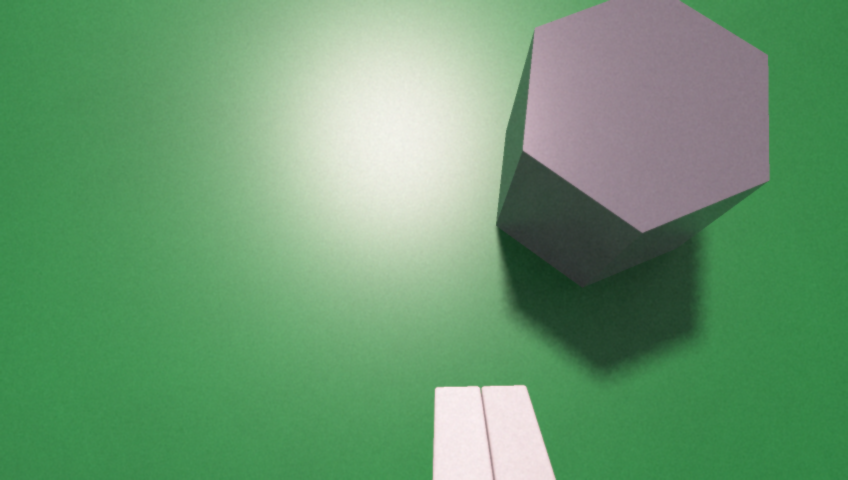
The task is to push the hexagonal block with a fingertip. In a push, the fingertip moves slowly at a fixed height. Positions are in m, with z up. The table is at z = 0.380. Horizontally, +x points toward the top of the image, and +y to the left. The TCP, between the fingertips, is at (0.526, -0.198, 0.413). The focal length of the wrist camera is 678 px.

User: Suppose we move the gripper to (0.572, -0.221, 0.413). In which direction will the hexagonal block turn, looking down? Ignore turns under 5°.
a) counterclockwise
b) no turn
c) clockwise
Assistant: b

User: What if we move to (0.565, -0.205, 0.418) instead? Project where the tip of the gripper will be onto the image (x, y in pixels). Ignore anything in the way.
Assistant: (517, 211)
